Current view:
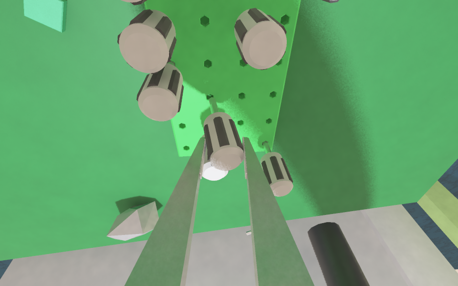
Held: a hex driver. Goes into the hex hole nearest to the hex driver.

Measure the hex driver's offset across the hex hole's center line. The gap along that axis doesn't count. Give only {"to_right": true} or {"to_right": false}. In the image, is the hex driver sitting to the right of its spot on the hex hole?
{"to_right": true}
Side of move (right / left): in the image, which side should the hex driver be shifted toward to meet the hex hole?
Left
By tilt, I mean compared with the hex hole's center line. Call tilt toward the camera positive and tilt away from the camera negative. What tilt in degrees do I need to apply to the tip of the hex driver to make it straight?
-4°
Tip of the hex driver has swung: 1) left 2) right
1
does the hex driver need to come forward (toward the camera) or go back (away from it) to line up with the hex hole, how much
back, 1.7 mm
